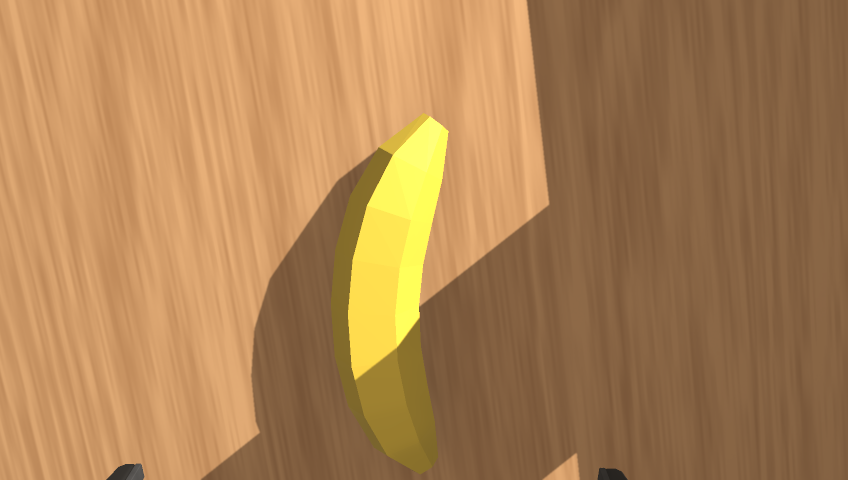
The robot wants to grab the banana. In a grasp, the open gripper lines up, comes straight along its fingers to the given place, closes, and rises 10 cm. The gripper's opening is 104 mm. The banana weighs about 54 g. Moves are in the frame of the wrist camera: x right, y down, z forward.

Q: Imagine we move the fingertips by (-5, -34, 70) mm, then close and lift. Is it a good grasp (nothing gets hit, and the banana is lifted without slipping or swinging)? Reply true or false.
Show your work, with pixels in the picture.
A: Open fingertips: (226, 293) and (522, 296)
Their height above the table: 8 mm
Way in: clear.
The fingers overlap it by 20 mm from their tips.
Width at the pads: 29 mm
Once gripped, the pads press on it head-on.
Weight: about 54 g
Center of mass: (387, 304)
The pads can hold that.
Answer: true

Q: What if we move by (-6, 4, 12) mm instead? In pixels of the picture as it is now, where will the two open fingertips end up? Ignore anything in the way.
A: (141, 465) and (558, 469)

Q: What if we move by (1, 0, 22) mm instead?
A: (189, 436) and (577, 439)

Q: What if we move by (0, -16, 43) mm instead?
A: (213, 358) and (554, 362)
